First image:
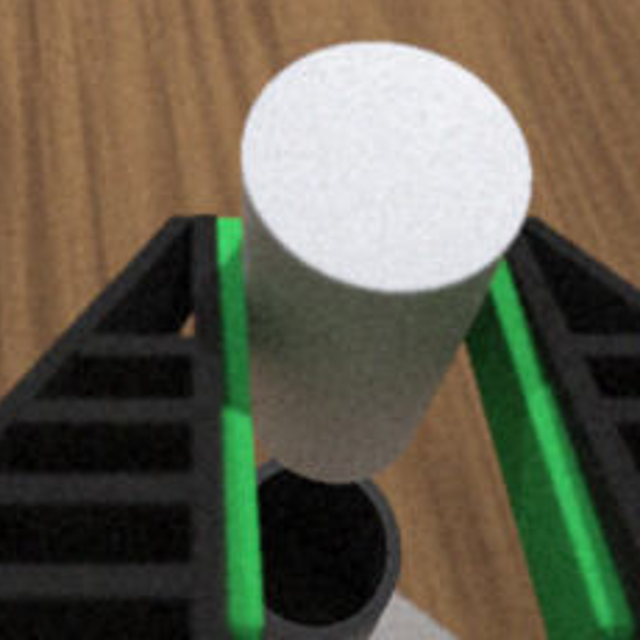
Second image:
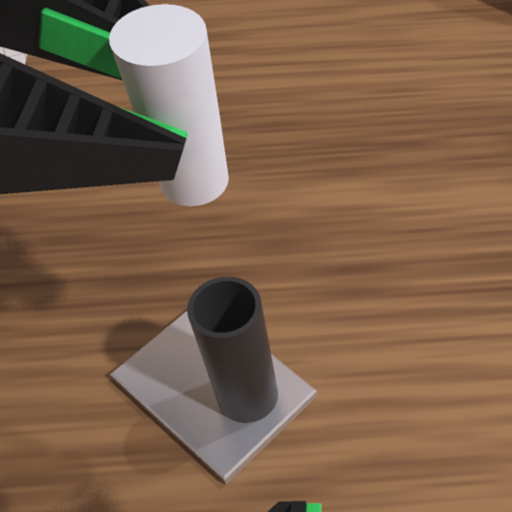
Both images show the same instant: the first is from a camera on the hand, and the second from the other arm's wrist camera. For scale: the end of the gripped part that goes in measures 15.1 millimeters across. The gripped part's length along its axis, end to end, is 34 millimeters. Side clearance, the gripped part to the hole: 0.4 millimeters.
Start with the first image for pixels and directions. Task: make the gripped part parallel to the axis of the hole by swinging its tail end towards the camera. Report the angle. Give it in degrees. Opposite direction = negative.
0
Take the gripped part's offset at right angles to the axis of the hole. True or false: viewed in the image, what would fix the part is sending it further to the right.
True
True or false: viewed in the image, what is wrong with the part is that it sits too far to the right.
False
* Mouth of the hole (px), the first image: (311, 542)
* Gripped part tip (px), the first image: (331, 389)
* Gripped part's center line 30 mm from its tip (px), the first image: (376, 193)
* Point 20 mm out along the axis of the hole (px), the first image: (328, 482)
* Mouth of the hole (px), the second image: (224, 306)
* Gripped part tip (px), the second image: (194, 180)
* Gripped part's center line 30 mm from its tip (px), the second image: (163, 54)
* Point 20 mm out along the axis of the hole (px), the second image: (211, 256)
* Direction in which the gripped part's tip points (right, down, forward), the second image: [0.01, 0.52, 0.85]
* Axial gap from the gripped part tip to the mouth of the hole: 42.7 mm
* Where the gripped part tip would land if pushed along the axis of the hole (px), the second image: (225, 300)
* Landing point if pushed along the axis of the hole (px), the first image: (295, 542)
